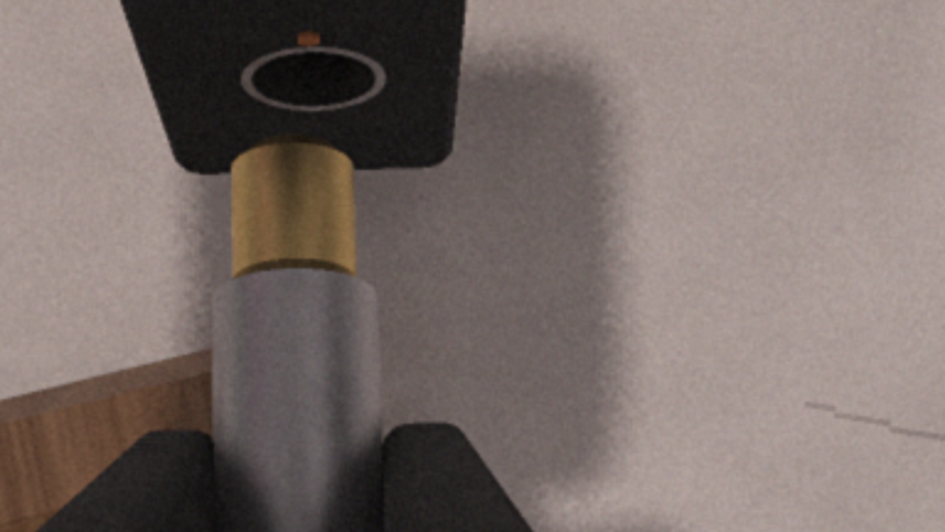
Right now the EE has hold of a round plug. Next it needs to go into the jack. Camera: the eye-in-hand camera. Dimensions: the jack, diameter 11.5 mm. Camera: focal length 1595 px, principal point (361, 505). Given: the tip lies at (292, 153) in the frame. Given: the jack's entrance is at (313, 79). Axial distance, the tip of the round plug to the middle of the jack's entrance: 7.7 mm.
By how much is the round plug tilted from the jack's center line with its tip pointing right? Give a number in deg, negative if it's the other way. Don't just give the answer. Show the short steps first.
Tip at (292, 153)
30 mm back along its center line: (298, 474)
If it were straight, that would be at (297, 478)
The difference has a component of 1.3 px right
At about 11.53 px/mm, that's 1.3 / 11.53 = 0.1 mm
Its rear end leans asin(0.1 / 30) = 0° that way
=> 0

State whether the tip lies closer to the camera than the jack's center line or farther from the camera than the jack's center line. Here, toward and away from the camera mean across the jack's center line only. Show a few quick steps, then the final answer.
Tip at (292, 153), jack at (313, 79)
Gap along the axis ≈ 7.7 mm
Pushed straight in, it lands at (290, 73)
Its miss has a component of 6.3 px closer to the camera
Scale that way ≈ 4.8 px/mm
Offset = 6.3 / 4.8 = 1.3 mm
=> closer

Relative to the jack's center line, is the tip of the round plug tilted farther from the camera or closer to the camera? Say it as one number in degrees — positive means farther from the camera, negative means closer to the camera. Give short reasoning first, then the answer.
If it were straight, the round plug would be seen about 67° from end-on
It's seen about 64° from end-on
Its rear end leans 67 - 64 = 3° closer to the camera, so its tip points farther from the camera
=> 3
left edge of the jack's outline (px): (251, 80)
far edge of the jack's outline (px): (313, 106)
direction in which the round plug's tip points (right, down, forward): [-0.03, -0.97, 0.23]
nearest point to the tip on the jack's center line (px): (315, 158)
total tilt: 3°
